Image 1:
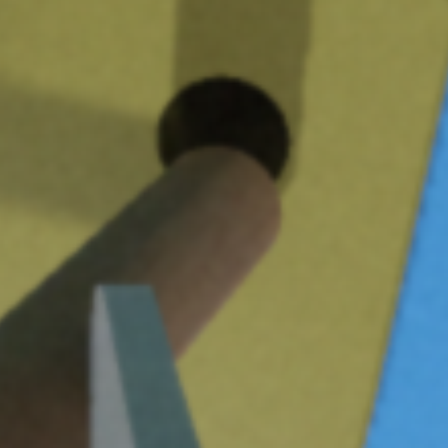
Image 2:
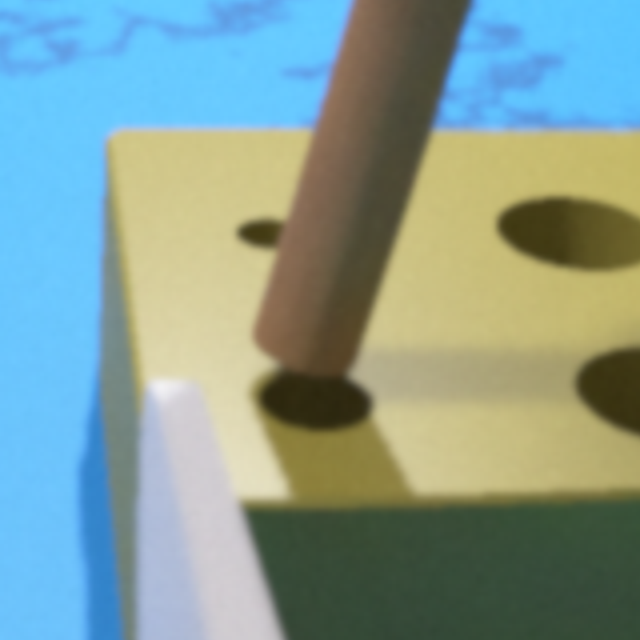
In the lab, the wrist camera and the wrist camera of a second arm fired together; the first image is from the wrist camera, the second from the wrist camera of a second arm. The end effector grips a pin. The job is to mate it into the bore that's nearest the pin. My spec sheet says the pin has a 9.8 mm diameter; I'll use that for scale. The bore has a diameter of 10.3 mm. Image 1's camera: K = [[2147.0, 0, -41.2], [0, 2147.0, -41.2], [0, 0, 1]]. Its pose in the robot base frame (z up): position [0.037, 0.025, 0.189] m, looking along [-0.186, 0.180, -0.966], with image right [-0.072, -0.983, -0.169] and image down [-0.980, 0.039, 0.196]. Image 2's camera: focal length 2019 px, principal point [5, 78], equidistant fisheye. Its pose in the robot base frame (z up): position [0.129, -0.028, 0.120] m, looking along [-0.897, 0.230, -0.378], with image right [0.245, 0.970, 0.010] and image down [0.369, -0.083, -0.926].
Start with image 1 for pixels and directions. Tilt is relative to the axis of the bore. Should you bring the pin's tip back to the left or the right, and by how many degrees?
The left, 12°

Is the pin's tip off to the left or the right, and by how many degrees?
The right, 12°

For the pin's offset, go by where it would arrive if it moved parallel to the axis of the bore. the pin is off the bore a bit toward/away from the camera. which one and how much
away, 4.5 mm

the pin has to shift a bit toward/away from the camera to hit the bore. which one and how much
toward, 4.5 mm
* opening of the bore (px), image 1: [222, 140]
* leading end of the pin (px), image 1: [218, 209]
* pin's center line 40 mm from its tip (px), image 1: [46, 389]
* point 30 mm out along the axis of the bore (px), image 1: [199, 271]
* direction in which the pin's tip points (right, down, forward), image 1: [0.37, -0.16, 0.92]
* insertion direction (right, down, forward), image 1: [0.17, -0.20, 0.97]
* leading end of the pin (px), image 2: [304, 347]
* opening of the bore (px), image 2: [316, 400]
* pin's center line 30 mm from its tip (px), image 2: [401, 36]
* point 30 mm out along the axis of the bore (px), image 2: [344, 82]
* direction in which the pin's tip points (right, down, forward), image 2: [-0.21, 0.91, 0.36]
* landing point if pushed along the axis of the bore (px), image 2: [301, 374]
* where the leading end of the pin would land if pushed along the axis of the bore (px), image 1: [220, 197]
